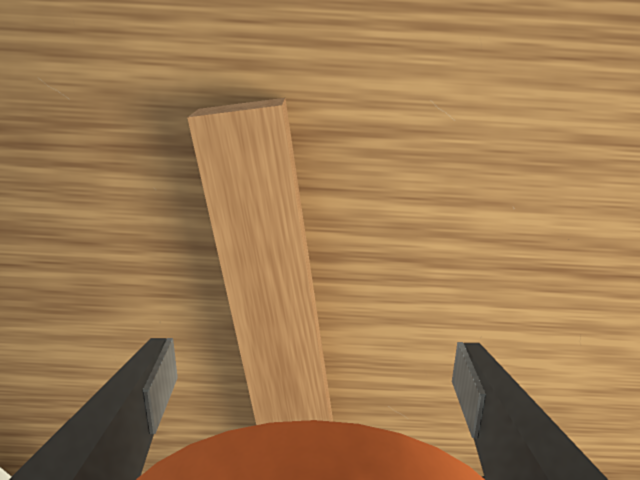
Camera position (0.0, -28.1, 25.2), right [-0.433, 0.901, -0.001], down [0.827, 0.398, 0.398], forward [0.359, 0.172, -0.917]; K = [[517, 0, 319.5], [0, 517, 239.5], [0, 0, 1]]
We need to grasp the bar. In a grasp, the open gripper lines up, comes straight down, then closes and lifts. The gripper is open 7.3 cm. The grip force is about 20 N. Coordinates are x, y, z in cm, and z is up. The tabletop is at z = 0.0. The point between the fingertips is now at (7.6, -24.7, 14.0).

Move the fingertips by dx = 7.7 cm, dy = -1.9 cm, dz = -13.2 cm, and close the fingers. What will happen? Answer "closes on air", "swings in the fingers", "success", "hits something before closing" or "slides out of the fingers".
hits something before closing

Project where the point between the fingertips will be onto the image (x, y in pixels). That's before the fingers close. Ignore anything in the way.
(226, 303)

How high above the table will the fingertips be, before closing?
0.7 cm

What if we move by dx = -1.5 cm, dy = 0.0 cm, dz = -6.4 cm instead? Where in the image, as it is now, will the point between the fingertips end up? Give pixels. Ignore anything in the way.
(334, 222)

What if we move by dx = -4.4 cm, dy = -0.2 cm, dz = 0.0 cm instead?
(388, 216)

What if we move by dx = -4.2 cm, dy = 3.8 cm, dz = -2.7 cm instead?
(494, 243)

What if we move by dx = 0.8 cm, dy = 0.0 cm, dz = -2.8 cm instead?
(304, 324)
